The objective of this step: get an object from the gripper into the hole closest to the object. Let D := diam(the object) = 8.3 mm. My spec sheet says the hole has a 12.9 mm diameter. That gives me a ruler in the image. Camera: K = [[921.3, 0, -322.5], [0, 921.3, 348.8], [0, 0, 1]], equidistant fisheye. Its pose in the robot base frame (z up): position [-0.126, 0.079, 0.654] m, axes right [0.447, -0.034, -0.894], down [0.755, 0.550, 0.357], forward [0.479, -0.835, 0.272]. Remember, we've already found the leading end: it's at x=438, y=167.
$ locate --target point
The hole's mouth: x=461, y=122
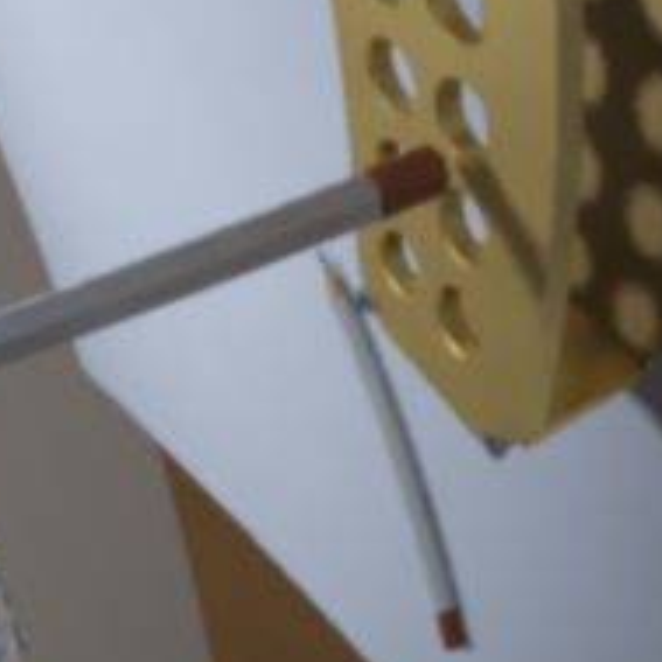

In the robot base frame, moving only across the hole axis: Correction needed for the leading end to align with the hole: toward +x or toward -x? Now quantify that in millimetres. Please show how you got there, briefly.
Move toward the bottom of the picture ≈ -4.7 mm, along [0.81, 0.59, 0.00]
Move further from the camera ≈ -3.5 mm, along [0.59, -0.81, 0.00]
x: -4.7 × 0.81 + -3.5 × 0.59 = -5.9 mm
Answer: 5.9 mm -x

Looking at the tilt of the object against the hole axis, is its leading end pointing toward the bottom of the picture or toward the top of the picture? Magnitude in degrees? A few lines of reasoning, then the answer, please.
Leading end at x=438, y=167
50 mm back along its center line: x=163, y=277
If it were straight, that would be at x=169, y=283
The difference has a component of 7.5 px toward the top of the picture
At about 7.04 px/mm, that's 7.5 / 7.04 = 1.1 mm
Its back end leans asin(1.1 / 50) = 1° that way, so its leading end points toward the bottom of the picture
Answer: 1 degree down

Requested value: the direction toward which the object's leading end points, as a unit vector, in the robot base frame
[-0.02, 0.06, -1.00]

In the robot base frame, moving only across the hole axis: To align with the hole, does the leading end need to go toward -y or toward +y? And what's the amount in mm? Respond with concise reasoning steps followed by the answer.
Move toward the bottom of the picture ≈ -4.7 mm, along [0.81, 0.59, 0.00]
Move further from the camera ≈ -3.5 mm, along [0.59, -0.81, 0.00]
y: -4.7 × 0.59 + -3.5 × -0.81 = 0.1 mm
Answer: 0.1 mm +y

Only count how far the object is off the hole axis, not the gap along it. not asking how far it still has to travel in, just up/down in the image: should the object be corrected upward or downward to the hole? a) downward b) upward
b

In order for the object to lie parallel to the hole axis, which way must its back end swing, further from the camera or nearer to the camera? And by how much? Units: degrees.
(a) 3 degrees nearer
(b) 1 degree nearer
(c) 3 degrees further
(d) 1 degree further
a

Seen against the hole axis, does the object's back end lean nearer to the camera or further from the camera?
further

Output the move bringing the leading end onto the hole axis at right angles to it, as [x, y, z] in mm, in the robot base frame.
[-5.9, 0.0, 0.0]

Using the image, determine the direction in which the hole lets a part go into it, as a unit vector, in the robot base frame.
[0.00, 0.00, -1.00]

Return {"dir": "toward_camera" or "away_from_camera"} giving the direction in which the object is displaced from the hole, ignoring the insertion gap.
{"dir": "away_from_camera"}

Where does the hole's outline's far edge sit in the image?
x=442, y=131

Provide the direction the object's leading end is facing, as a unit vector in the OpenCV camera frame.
[0.88, -0.34, -0.33]

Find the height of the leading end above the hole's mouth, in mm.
5.4

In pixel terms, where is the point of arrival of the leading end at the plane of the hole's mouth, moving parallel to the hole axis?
x=463, y=156
